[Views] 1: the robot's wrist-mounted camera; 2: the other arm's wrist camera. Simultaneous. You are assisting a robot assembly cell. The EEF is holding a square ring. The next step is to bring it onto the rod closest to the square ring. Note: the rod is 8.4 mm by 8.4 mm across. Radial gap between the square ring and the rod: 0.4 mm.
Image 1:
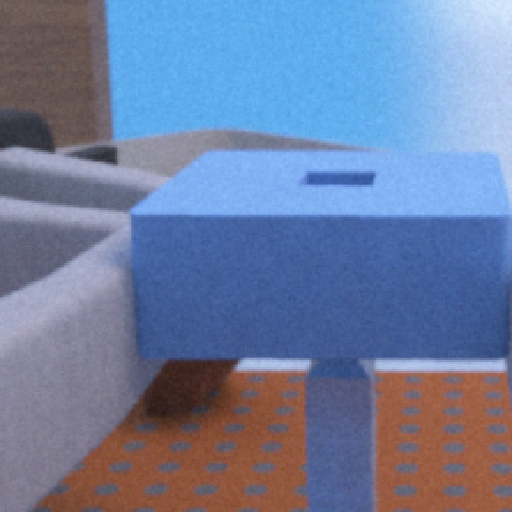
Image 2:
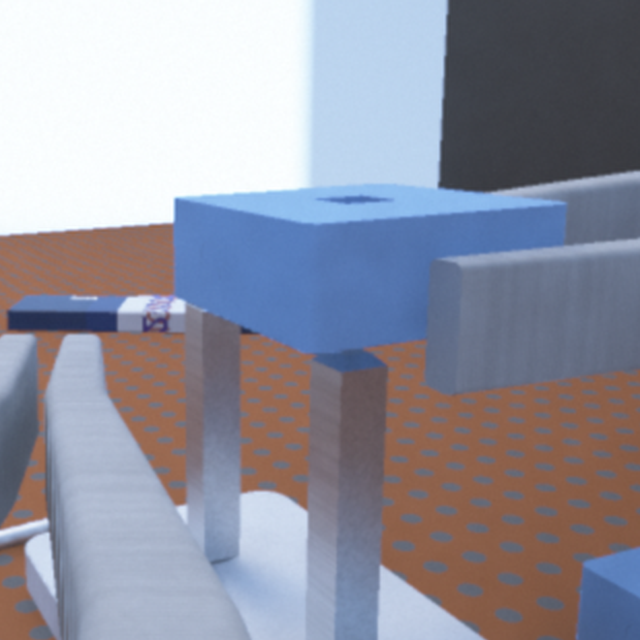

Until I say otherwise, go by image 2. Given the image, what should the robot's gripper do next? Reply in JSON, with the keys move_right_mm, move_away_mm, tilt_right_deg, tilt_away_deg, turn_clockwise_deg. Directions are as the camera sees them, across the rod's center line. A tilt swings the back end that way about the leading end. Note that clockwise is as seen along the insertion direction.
{"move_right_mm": -0.2, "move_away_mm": -0.2, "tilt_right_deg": 0, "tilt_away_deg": 0, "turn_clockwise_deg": 0}
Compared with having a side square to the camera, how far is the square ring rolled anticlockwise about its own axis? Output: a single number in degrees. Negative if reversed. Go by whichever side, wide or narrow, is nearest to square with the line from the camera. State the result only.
35.4
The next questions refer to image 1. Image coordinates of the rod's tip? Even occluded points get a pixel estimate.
(340, 352)
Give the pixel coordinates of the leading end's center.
(340, 303)
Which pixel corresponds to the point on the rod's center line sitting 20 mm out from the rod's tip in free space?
(338, 202)
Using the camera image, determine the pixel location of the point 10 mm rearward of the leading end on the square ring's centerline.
(339, 228)
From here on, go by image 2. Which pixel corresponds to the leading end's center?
(351, 307)
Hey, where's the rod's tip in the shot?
(349, 350)
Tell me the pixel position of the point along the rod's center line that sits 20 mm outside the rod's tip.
(352, 220)
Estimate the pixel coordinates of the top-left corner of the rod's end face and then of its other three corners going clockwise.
(327, 348), (352, 345), (370, 352), (345, 355)
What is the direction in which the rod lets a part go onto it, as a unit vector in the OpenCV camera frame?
[0.02, 0.98, 0.22]
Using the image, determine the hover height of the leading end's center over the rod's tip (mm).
6.7
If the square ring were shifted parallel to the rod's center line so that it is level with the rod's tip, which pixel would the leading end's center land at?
(350, 350)
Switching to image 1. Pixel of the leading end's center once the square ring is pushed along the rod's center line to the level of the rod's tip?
(341, 353)
